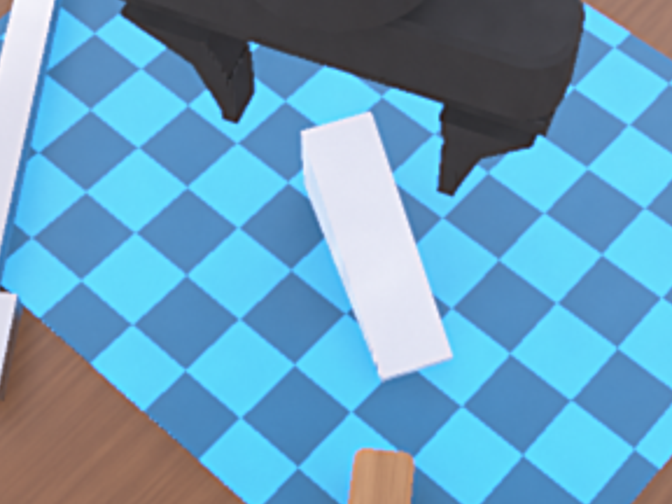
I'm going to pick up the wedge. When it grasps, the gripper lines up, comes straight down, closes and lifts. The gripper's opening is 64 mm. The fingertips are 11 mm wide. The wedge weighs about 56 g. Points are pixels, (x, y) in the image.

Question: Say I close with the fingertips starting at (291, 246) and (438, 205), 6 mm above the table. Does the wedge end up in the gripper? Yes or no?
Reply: Yes
